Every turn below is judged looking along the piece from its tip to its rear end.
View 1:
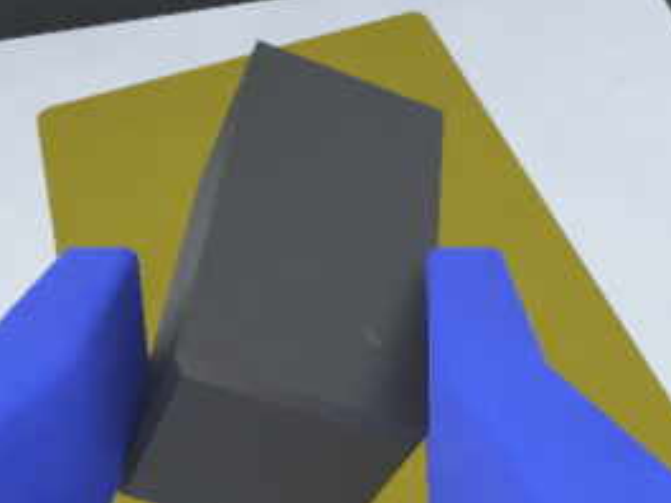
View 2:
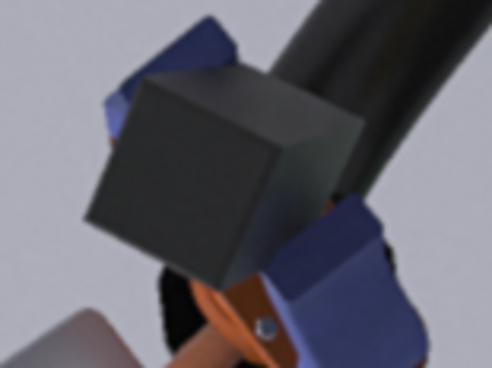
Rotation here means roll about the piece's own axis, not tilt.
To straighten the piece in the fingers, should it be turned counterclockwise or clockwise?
clockwise
